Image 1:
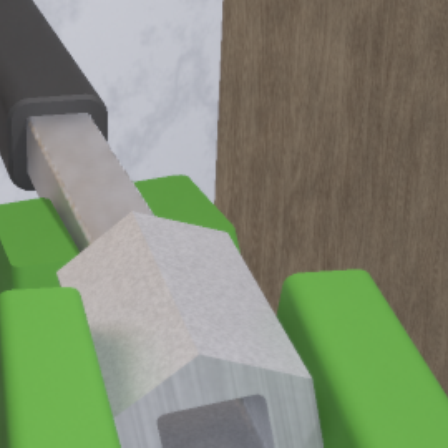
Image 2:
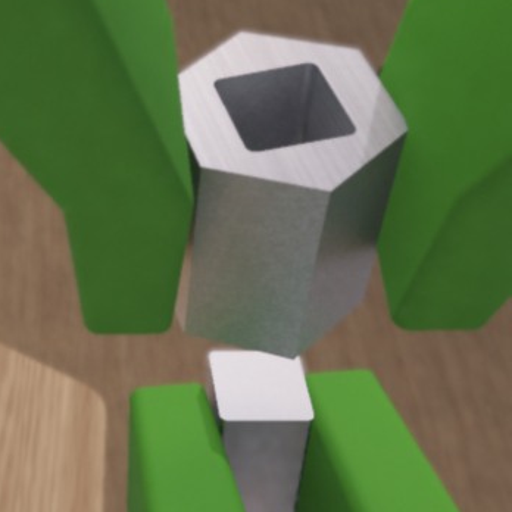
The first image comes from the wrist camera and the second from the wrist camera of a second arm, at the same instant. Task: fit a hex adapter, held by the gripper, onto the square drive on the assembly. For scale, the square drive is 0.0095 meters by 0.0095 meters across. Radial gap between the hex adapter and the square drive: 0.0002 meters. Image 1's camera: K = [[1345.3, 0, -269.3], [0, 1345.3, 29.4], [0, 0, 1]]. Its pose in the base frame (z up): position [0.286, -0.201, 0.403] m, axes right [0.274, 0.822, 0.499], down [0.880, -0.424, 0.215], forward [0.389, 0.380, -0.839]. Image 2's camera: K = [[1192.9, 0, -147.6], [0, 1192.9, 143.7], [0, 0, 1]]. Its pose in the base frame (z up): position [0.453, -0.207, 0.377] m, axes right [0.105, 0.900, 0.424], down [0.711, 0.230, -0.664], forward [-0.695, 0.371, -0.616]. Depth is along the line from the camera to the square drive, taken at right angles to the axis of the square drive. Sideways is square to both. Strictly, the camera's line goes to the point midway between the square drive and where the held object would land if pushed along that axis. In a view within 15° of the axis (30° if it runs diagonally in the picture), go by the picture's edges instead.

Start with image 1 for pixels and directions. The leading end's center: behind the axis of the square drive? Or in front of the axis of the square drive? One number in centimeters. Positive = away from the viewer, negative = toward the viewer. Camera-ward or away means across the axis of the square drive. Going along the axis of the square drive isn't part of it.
-0.43
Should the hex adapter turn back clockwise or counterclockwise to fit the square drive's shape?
clockwise
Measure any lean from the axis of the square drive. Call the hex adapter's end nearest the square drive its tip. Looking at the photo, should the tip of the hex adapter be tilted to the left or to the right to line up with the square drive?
To the left.
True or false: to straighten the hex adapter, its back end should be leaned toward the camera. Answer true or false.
true
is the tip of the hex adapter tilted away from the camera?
no
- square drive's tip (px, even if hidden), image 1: x=131, y=277
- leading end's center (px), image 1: x=149, y=291
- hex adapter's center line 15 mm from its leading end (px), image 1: x=187, y=377
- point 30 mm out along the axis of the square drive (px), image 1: x=207, y=416
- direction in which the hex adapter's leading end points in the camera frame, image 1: [0.03, -0.39, 0.92]
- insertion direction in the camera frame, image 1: [0.04, -0.28, 0.96]
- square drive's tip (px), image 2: x=259, y=384
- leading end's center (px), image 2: x=254, y=278
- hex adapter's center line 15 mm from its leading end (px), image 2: x=270, y=182
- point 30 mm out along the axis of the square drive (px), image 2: x=289, y=172
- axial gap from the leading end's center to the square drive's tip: 1.18 cm
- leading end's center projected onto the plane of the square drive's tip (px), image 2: x=244, y=354
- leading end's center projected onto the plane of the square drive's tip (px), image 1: x=123, y=244
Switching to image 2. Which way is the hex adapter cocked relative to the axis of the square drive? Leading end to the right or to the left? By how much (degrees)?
1° left
